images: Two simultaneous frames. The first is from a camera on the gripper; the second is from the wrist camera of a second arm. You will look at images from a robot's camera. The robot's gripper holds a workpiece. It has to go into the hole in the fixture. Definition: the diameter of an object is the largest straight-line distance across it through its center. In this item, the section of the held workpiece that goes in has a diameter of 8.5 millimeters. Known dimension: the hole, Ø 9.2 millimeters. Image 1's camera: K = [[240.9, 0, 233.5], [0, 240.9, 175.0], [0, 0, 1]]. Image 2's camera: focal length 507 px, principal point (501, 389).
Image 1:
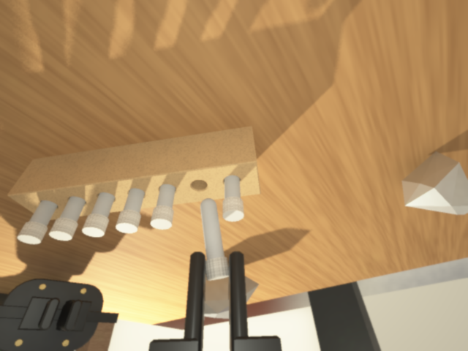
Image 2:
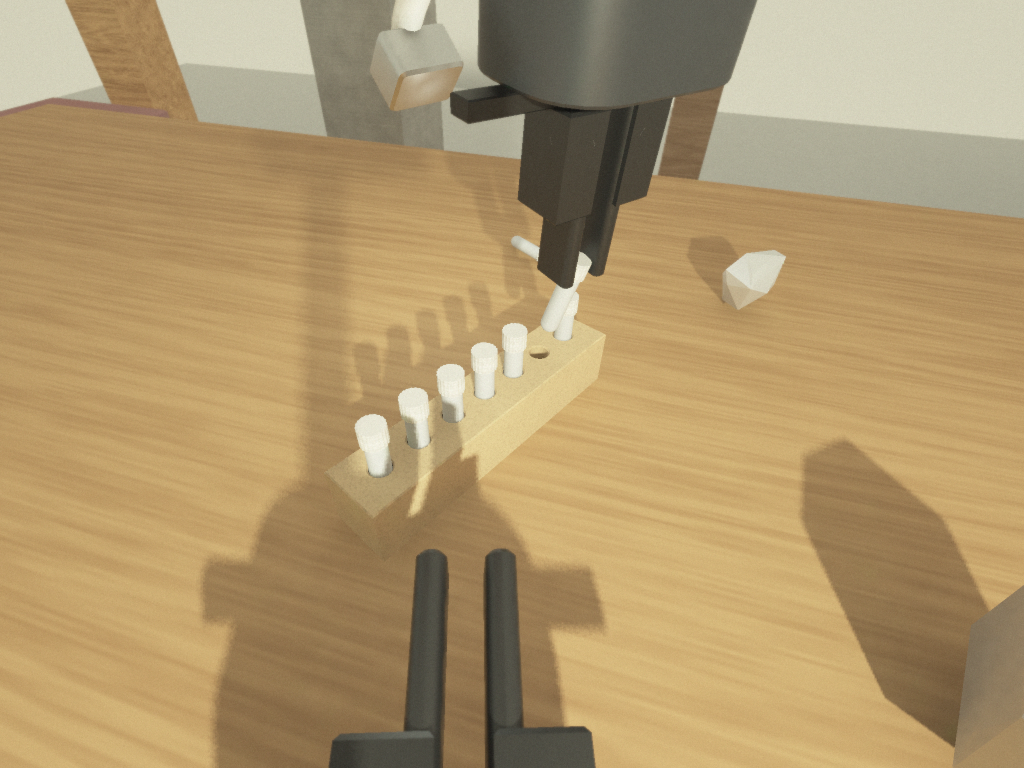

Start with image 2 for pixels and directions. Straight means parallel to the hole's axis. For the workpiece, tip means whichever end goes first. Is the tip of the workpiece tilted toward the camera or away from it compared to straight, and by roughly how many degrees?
Away from the camera, 3.4°
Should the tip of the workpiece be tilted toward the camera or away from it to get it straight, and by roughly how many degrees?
Toward the camera, 3.4°
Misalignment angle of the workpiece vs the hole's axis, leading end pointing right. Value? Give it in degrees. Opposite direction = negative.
-15.3
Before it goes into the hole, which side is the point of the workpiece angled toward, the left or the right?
It's angled toward the left.
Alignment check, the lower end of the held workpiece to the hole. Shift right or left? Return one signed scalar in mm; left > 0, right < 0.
2.7
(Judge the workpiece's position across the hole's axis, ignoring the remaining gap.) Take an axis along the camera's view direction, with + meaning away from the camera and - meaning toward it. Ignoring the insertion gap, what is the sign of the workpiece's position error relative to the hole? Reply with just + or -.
+
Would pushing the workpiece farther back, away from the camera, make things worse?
Yes
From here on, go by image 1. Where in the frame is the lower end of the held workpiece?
(207, 198)
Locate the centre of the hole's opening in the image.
(199, 185)
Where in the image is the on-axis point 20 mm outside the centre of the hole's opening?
(197, 216)
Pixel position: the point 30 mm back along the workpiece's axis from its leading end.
(215, 256)
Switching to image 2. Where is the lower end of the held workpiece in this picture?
(546, 329)
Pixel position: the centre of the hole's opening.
(539, 351)
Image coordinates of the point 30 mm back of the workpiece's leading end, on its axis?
(570, 277)
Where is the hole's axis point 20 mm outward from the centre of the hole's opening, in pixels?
(542, 316)
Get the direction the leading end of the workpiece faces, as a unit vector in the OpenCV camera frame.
[-0.27, 0.65, 0.71]
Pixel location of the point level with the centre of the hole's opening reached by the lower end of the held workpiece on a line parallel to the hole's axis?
(545, 346)
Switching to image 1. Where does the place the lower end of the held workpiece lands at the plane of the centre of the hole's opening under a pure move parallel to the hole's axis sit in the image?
(208, 184)
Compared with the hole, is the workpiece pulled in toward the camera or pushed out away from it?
Pulled in
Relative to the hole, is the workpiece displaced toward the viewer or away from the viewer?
Toward the viewer
